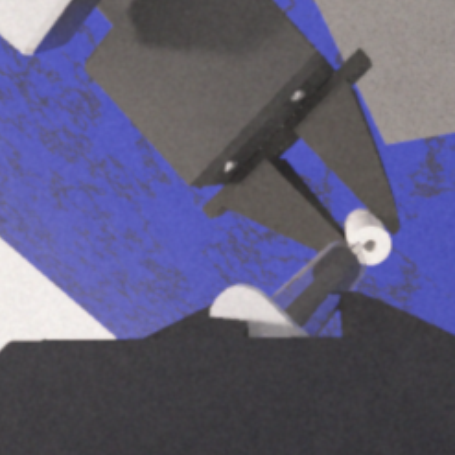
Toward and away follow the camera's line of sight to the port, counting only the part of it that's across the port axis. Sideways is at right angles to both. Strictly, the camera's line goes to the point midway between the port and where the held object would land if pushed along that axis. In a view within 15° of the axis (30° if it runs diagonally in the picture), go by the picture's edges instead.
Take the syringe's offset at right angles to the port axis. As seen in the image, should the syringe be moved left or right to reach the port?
Right
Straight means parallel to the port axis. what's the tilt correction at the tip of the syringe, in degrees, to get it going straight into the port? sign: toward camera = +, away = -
+11.2°
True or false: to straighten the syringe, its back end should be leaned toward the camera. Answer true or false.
false
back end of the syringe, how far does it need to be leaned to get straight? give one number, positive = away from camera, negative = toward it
+11.2°
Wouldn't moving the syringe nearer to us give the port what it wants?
No
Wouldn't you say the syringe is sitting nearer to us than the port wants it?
Yes
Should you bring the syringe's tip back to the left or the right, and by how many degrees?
The left, 18.3°
